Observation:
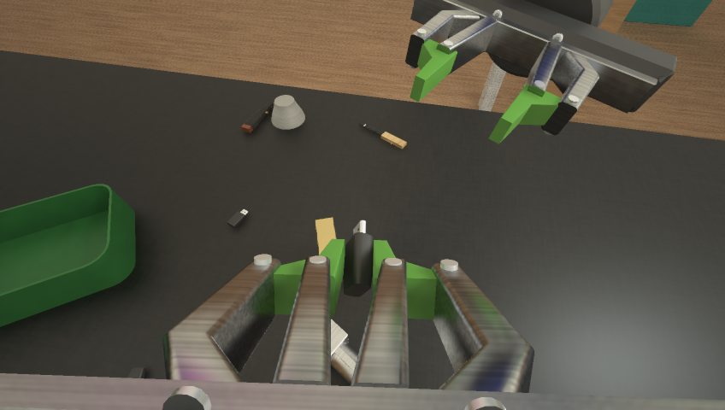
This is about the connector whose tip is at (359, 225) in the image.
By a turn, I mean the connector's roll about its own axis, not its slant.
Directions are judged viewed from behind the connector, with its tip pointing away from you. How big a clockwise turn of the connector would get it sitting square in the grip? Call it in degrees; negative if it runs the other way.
-24
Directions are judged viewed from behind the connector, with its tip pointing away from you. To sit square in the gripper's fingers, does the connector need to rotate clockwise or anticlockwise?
anticlockwise
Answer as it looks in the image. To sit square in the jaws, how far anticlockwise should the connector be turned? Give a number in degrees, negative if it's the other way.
+24
